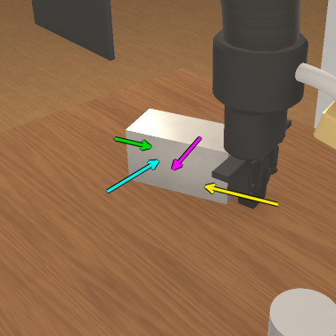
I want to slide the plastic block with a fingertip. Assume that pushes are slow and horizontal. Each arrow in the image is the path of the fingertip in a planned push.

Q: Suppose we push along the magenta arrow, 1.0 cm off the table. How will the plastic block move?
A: It slides, and turns counterclockwise by about 50° (seen from above).
